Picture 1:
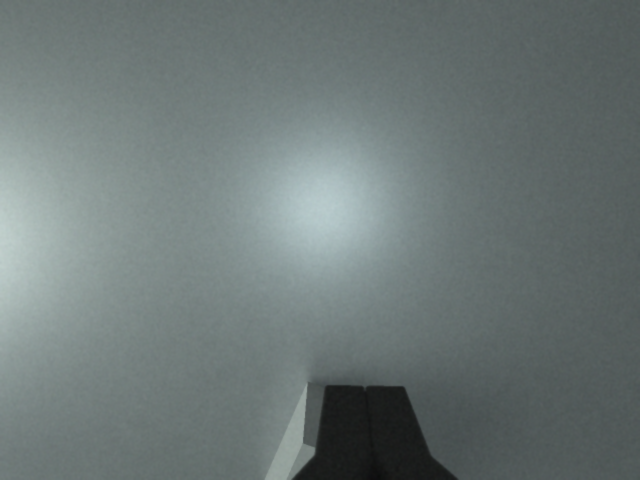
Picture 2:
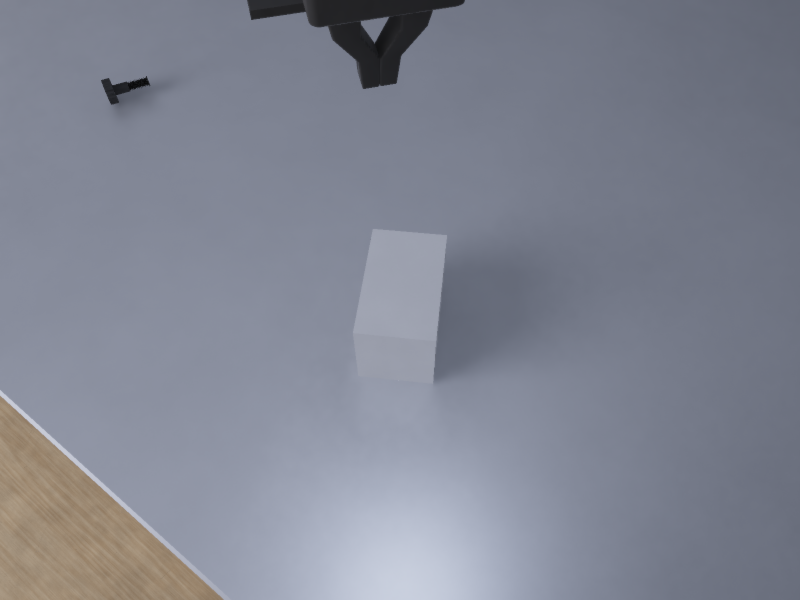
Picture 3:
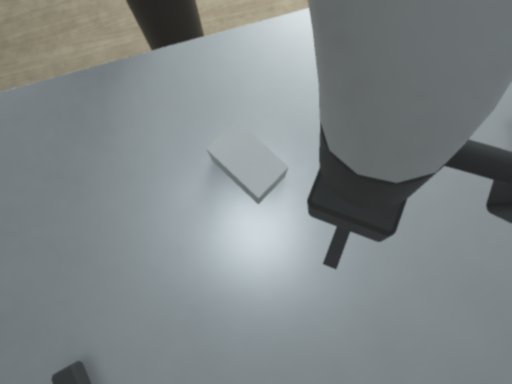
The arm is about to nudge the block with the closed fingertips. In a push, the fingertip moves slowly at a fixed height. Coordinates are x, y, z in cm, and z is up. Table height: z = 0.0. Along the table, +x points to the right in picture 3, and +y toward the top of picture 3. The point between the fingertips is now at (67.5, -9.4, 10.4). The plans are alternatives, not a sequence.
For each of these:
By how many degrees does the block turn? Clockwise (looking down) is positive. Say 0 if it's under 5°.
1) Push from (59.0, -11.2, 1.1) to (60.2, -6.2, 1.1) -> -38
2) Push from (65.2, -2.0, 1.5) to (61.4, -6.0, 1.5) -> 41
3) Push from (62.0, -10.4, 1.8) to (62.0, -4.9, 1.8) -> -37
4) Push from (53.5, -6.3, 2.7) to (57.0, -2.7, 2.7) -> 37
